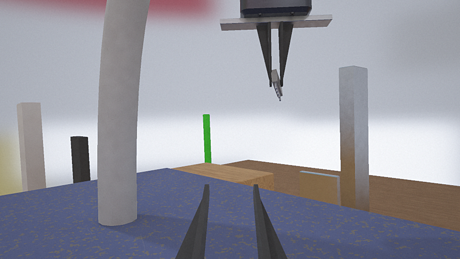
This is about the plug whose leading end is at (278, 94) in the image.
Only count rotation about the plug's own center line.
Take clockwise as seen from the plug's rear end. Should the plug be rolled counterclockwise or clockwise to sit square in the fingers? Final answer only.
Counterclockwise

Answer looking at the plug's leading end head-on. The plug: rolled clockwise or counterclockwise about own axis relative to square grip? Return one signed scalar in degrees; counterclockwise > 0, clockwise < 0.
+18

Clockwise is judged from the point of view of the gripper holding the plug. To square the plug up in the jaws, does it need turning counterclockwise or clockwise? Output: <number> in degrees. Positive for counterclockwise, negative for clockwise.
+18

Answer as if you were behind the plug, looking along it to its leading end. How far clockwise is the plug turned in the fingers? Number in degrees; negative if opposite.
+18
